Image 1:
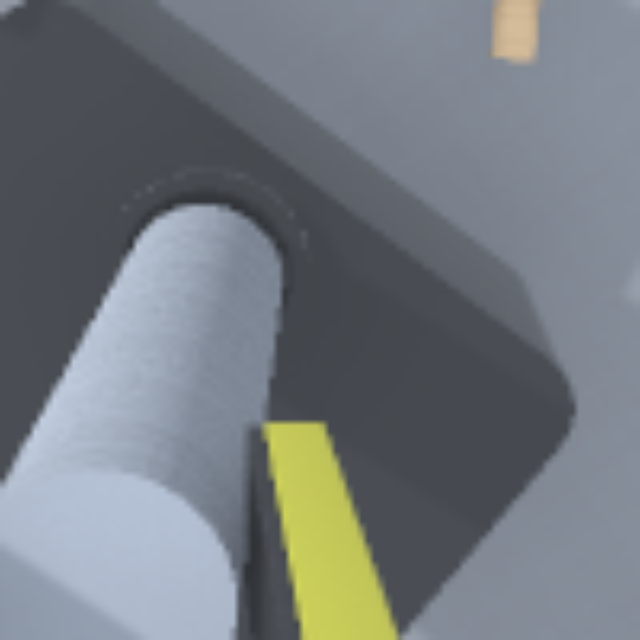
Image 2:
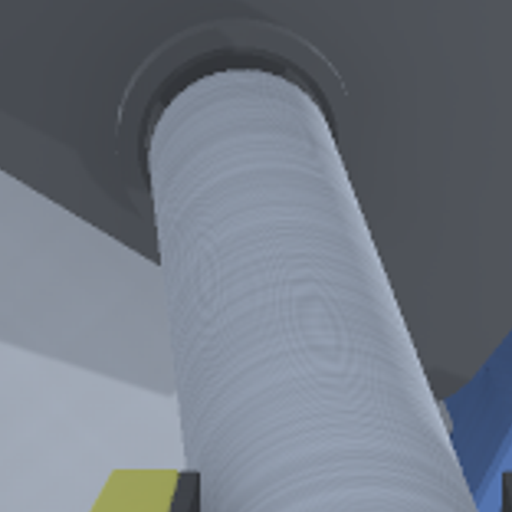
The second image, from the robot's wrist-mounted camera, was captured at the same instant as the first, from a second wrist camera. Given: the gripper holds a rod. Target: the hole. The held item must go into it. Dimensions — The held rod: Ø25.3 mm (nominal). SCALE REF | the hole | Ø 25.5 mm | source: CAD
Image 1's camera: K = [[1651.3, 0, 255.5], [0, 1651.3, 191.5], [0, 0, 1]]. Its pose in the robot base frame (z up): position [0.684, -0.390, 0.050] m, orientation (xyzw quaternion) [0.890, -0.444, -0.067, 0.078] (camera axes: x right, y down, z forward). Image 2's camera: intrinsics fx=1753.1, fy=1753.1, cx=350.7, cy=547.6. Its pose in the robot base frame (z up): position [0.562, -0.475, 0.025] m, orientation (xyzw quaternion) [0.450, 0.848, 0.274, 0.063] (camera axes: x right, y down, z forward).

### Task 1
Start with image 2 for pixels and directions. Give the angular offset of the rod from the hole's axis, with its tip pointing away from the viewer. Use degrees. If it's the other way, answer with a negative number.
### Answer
0
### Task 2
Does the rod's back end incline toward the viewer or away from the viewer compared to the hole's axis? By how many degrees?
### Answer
0°
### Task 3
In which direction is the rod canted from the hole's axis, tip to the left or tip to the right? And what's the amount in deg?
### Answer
0°
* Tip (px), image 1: [204, 281]
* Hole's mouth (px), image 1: [207, 273]
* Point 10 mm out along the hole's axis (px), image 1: [202, 288]
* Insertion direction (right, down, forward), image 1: [0.05, -0.20, 0.98]
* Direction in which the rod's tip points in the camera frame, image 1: [0.05, -0.19, 0.98]
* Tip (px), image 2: [242, 161]
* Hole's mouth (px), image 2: [238, 147]
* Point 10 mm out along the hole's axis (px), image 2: [244, 171]
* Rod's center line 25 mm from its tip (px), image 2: [259, 229]
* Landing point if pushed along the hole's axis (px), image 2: [238, 147]
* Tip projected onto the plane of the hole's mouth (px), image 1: [207, 273]
